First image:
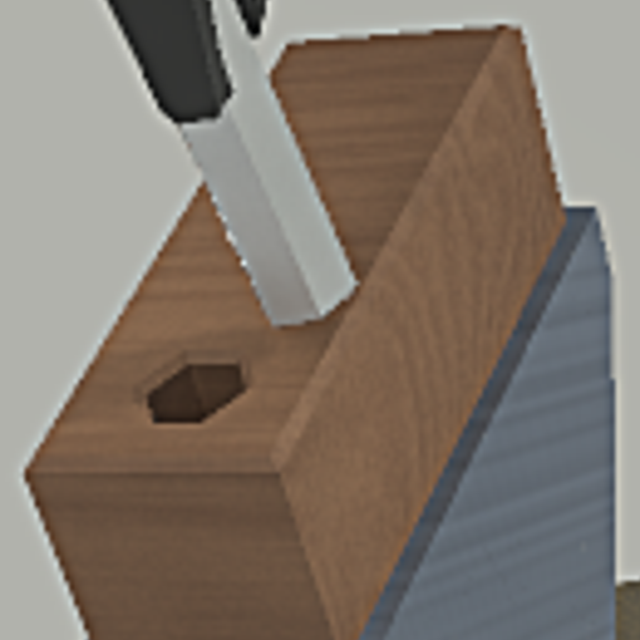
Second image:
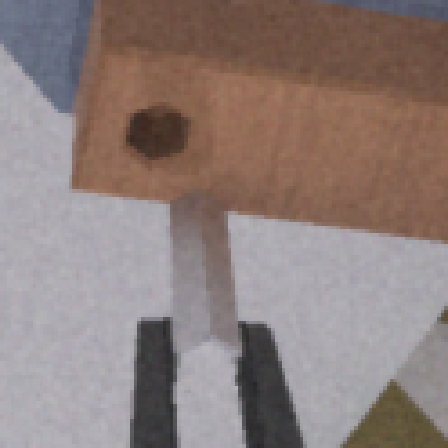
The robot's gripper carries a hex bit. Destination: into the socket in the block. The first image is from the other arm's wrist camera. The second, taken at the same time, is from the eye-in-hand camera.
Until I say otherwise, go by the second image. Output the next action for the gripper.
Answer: Swing the hex bit's rear end 6° away from the camera, pivoting on its tip. Roll it 7° clockwise, as seen from its rear end. Move the hex bit 4 mm left and 11 mm toward the camera. Then push it straight in.
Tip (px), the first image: (310, 298)
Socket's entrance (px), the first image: (193, 385)
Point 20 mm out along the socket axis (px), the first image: (127, 196)
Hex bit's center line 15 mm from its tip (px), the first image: (247, 159)
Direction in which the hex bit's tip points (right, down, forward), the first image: [0.41, 0.65, 0.64]
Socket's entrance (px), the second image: (159, 135)
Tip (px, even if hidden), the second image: (195, 215)
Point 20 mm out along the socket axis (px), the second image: (164, 229)
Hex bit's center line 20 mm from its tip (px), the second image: (202, 304)
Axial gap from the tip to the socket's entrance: 4 mm
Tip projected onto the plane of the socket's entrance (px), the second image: (194, 198)
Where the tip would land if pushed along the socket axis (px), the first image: (320, 333)

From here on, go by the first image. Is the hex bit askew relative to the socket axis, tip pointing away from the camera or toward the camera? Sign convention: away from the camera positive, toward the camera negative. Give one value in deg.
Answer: -1

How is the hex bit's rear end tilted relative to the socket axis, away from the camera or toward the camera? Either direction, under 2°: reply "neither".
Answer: neither
